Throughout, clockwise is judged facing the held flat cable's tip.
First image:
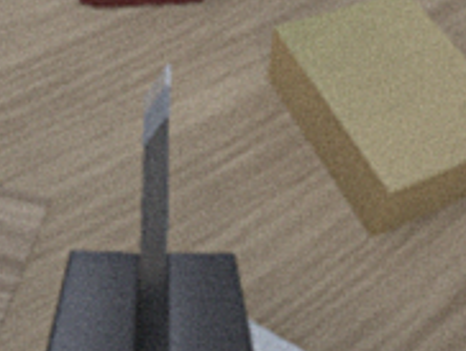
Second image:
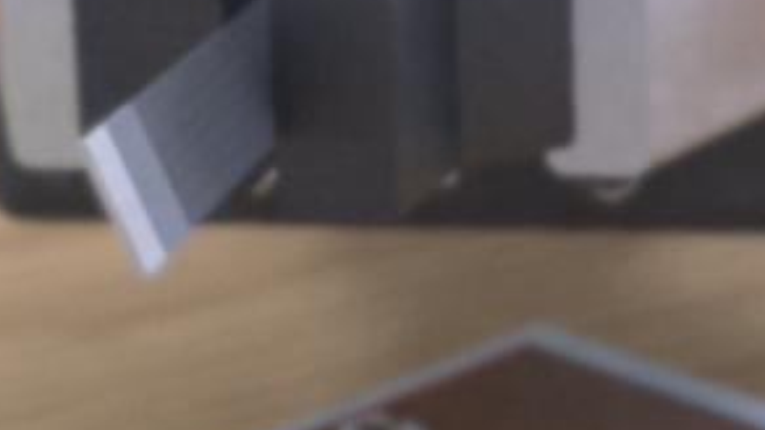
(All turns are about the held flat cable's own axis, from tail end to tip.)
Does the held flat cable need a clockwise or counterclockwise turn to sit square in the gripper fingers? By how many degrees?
Clockwise, 23°
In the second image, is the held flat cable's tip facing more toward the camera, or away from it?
Toward
